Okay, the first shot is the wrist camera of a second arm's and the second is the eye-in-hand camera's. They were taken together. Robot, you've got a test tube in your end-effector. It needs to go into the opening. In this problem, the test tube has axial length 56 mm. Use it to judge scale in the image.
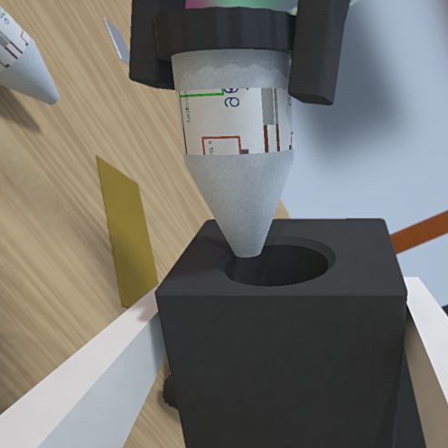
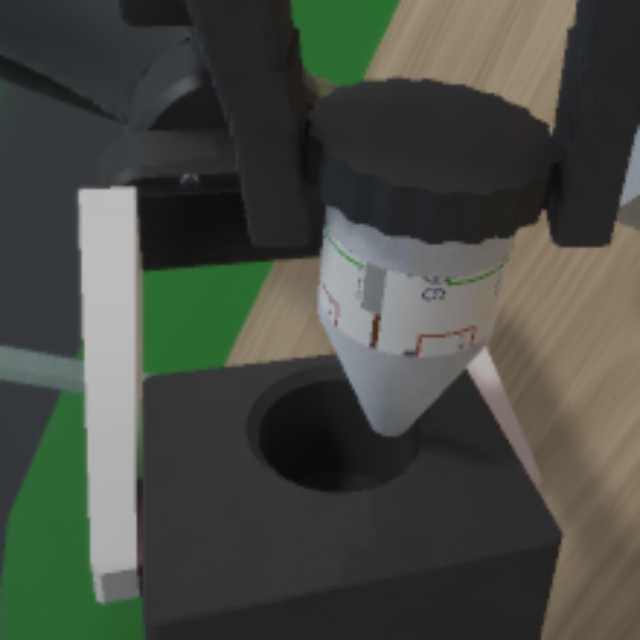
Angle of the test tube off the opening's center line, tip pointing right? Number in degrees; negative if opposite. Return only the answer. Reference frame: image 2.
-3

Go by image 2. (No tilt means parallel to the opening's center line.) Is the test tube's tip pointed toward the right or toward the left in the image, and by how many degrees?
Toward the left, 3°

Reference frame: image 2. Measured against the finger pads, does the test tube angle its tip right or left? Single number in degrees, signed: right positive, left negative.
-7

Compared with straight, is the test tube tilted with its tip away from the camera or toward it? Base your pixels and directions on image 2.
It's tilted with its tip away from the camera.

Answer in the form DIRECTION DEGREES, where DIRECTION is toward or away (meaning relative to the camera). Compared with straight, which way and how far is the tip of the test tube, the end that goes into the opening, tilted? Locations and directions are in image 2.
away 6

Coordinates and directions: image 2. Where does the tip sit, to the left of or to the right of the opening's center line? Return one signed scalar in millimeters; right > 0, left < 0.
8.2

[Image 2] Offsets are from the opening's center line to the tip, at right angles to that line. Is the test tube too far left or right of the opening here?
right
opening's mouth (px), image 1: (276, 258)
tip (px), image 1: (247, 253)
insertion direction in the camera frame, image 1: [0.02, 0.90, 0.44]
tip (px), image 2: (389, 420)
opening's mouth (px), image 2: (341, 422)
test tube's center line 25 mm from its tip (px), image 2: (407, 307)
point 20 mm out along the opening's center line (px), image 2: (346, 323)
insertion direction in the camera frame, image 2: [-0.07, 0.90, 0.42]
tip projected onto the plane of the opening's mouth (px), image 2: (389, 423)
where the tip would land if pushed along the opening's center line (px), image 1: (248, 255)
